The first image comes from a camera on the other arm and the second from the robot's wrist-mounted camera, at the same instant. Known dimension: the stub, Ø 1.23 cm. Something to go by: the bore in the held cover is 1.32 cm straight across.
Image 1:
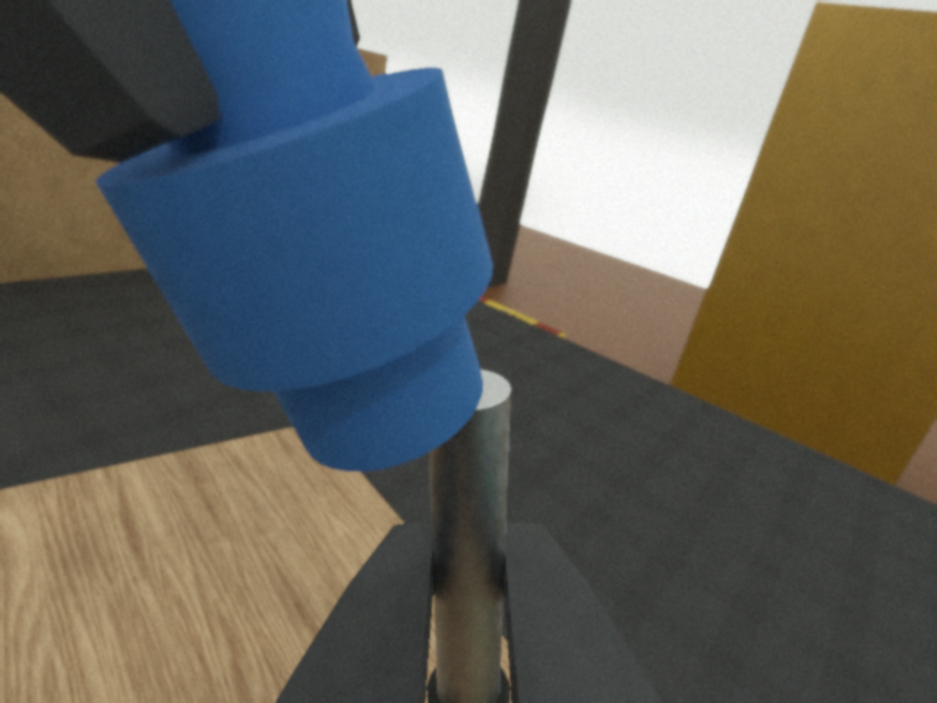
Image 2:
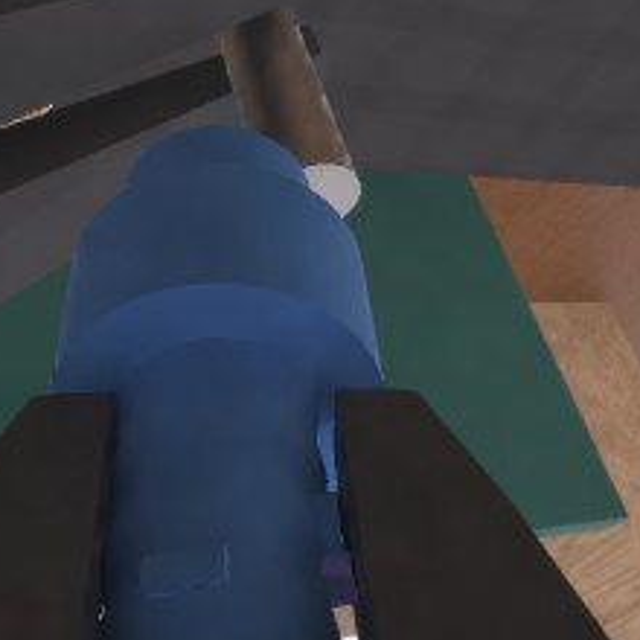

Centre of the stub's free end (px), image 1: (468, 388)
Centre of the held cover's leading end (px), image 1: (393, 404)
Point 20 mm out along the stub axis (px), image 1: (468, 253)
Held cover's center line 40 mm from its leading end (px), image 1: (249, 53)
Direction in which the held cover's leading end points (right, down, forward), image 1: [0.25, 0.82, 0.52]
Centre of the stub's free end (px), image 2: (315, 198)
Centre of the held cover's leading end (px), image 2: (217, 205)
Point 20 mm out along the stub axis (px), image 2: (358, 322)
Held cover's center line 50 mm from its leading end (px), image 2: (218, 555)
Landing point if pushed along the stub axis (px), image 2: (210, 180)
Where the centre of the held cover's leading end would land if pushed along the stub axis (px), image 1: (394, 433)

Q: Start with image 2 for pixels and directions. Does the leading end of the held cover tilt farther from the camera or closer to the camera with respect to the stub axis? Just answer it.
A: Farther

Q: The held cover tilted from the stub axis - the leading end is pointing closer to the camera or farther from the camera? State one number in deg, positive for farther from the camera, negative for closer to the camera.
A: 14

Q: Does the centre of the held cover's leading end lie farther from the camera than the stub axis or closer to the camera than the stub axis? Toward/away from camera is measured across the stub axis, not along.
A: Closer

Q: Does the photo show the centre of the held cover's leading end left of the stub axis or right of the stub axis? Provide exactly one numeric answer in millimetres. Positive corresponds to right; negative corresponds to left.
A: -12

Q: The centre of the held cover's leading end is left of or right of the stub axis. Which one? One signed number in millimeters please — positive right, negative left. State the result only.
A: -12

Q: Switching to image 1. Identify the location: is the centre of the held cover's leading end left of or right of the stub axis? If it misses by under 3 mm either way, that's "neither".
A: Left

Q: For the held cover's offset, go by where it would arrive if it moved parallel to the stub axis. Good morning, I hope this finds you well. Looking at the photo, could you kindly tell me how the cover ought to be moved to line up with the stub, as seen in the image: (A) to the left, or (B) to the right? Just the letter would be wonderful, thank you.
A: B

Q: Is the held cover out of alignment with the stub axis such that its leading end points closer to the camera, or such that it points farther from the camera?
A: Farther

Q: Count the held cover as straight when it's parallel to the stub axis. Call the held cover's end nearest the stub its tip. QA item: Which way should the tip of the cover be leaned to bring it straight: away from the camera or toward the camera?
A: The tip should be leaned 6° toward the camera.
